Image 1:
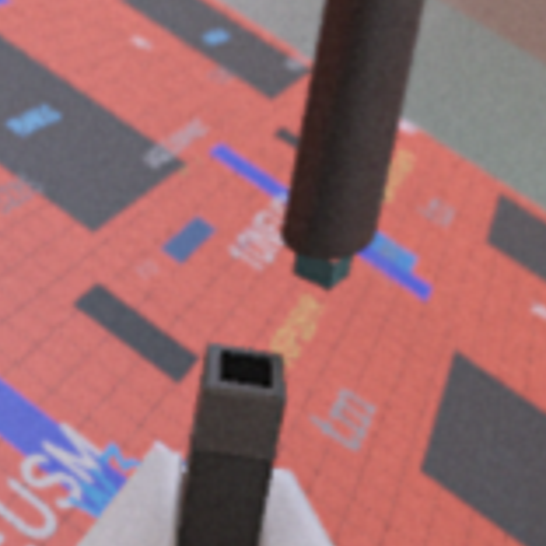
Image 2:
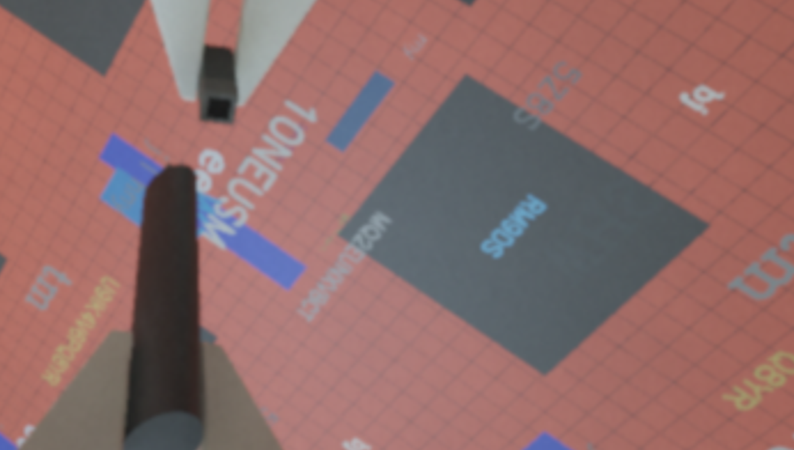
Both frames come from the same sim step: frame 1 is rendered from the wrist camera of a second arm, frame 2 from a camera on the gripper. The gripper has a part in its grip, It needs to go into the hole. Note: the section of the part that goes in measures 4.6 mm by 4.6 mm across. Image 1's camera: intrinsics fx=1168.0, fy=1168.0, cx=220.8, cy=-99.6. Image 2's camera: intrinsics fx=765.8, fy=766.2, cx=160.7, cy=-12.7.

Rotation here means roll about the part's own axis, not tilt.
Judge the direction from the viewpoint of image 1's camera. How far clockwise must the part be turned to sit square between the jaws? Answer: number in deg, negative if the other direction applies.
-32.0

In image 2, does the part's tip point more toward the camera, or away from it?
Away
